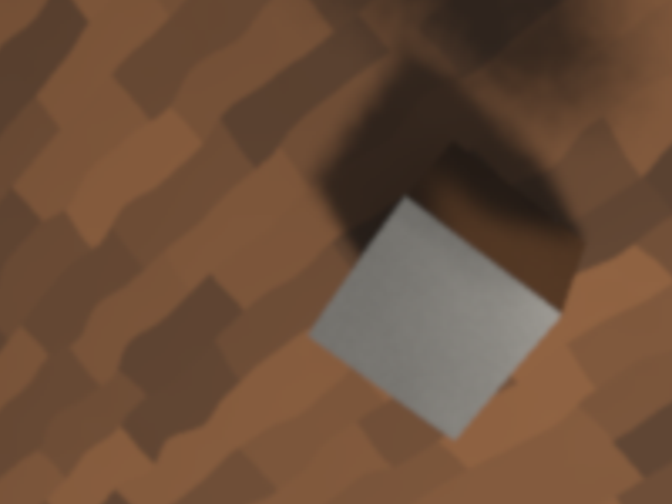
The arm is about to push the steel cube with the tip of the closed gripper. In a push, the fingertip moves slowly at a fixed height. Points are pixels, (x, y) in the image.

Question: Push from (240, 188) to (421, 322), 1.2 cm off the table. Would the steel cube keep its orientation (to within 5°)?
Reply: No
